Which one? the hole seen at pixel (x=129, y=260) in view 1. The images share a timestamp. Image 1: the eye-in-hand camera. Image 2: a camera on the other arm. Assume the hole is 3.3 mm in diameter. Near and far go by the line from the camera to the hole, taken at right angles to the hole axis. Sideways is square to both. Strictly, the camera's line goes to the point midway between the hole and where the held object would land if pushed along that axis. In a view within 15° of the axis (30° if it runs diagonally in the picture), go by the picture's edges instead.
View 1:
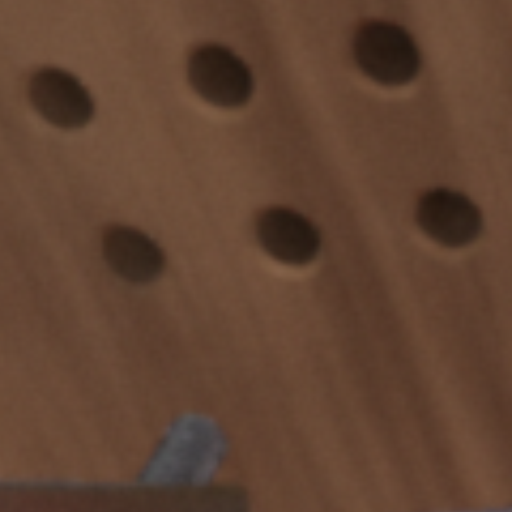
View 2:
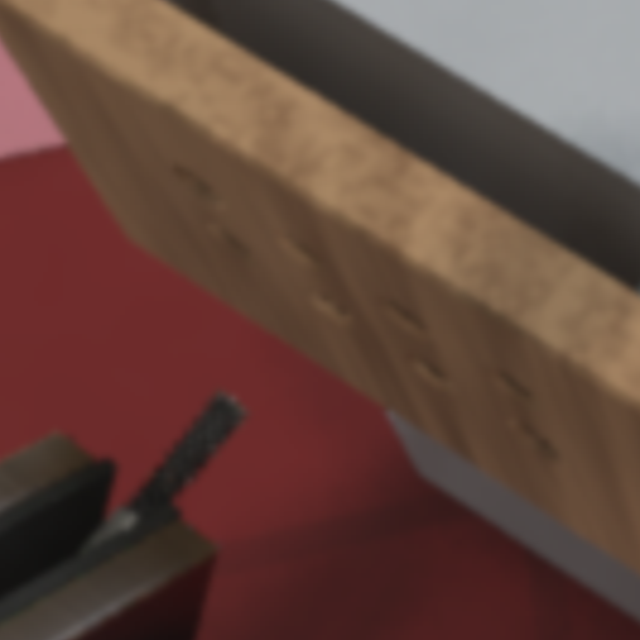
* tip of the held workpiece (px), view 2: (234, 401)
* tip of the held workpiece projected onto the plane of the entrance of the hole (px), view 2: (306, 317)
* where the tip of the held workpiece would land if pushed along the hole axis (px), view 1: (258, 355)
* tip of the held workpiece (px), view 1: (200, 437)
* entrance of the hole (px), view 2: (232, 245)
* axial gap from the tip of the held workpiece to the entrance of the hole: 7.2 mm
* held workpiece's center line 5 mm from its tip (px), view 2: (183, 463)
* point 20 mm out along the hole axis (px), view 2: (17, 486)
